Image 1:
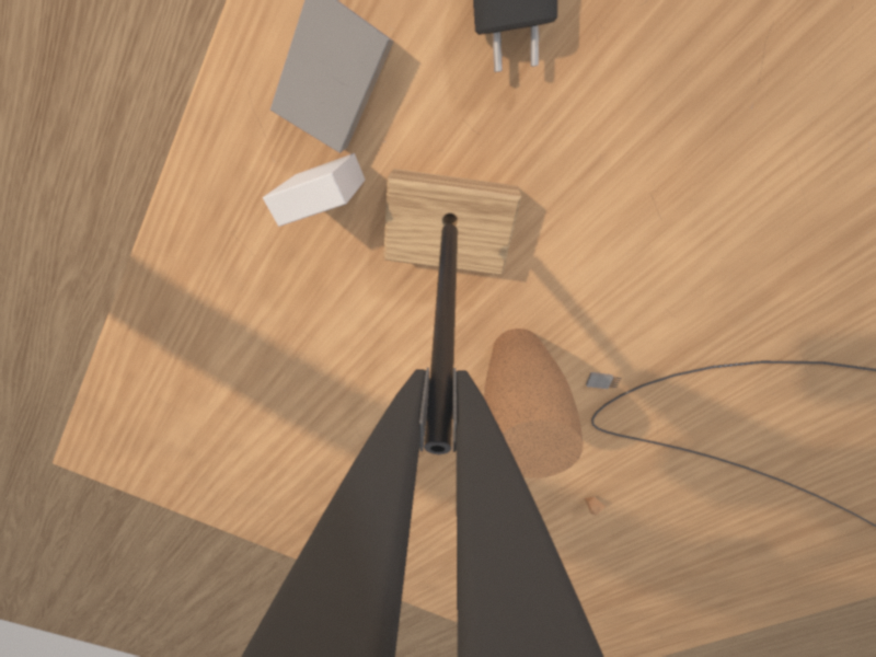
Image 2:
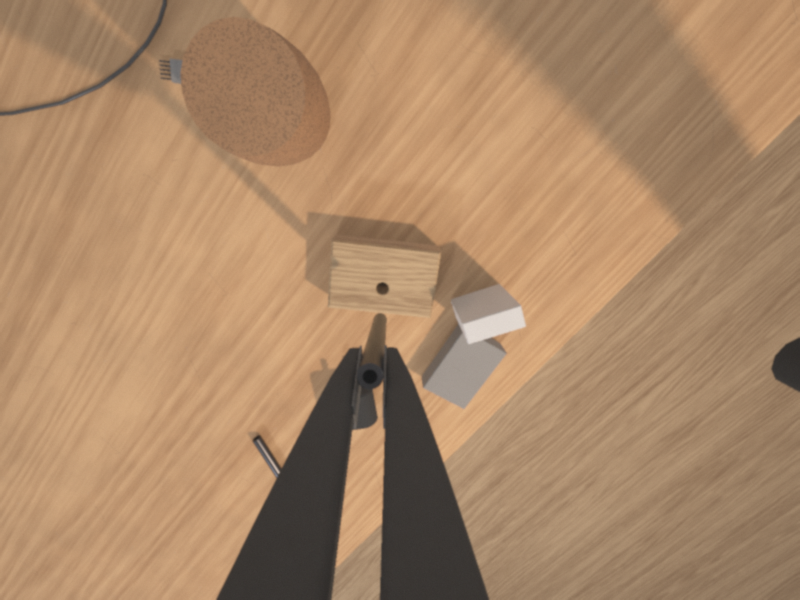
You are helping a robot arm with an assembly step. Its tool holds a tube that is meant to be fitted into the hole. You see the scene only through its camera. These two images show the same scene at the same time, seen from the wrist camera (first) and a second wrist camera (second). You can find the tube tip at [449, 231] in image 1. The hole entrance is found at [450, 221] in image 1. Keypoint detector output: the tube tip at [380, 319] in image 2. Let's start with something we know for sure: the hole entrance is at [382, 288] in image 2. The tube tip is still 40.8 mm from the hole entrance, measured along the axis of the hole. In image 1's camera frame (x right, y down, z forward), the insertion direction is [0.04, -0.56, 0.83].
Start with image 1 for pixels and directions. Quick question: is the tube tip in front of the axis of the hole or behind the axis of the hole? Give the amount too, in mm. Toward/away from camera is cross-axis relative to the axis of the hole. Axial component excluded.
In front, 8.7 mm

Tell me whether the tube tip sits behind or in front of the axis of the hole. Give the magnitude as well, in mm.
In front, 8.7 mm

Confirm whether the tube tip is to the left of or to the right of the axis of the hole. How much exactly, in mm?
Right, 0.1 mm

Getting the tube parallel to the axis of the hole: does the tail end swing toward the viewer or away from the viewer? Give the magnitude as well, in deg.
Toward, 13 degrees
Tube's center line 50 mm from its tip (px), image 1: [446, 296]
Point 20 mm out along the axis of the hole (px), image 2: [381, 296]
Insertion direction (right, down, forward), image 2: [-0.02, -0.32, 0.95]
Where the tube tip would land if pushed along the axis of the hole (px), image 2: [381, 299]
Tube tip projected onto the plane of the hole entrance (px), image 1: [451, 207]
